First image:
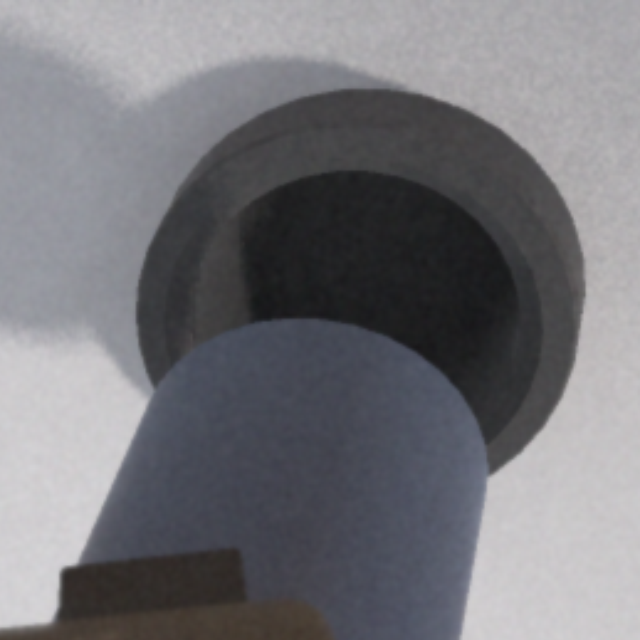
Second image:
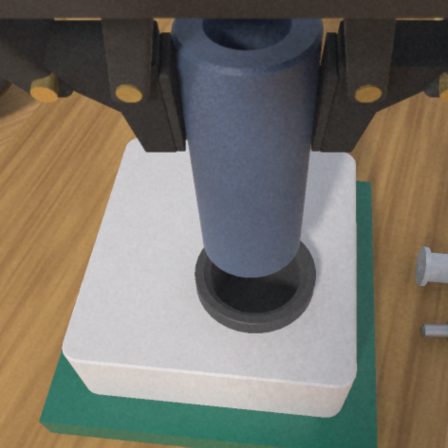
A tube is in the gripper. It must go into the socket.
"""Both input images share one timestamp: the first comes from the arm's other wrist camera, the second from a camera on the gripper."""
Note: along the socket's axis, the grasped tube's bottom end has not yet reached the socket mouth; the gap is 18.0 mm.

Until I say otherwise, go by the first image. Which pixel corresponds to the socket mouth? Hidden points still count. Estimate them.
[344, 340]

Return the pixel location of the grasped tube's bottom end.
[306, 472]

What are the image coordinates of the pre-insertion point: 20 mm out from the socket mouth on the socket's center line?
[300, 474]

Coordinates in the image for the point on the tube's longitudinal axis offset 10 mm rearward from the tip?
[282, 551]

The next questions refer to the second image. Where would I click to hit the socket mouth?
[255, 270]

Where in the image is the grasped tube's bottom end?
[251, 236]

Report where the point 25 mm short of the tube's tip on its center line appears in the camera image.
[250, 176]

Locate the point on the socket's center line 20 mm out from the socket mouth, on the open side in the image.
[256, 232]

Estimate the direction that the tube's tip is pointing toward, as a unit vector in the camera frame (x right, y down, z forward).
[0.02, 0.52, 0.85]

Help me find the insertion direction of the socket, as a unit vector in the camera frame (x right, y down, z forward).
[0.00, 0.53, 0.85]

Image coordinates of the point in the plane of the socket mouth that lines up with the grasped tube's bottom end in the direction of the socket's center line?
[251, 270]

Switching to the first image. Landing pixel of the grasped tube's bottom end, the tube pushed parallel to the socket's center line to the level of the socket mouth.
[345, 353]

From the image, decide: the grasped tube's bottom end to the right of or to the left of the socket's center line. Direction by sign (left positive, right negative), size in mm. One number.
0

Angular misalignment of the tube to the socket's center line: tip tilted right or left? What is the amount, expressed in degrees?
1° left

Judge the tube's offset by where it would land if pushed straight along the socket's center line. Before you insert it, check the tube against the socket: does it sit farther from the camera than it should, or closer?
Farther

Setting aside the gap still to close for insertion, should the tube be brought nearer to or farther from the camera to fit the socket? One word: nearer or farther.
nearer

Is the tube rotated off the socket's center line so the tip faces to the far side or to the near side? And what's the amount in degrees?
1° to the near side

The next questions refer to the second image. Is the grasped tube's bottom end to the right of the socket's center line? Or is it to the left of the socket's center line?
Left

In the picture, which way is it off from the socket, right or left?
left

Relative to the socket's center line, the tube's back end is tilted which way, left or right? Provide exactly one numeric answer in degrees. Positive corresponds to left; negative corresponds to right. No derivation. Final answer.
1

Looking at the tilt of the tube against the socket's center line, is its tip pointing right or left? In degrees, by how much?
1° right
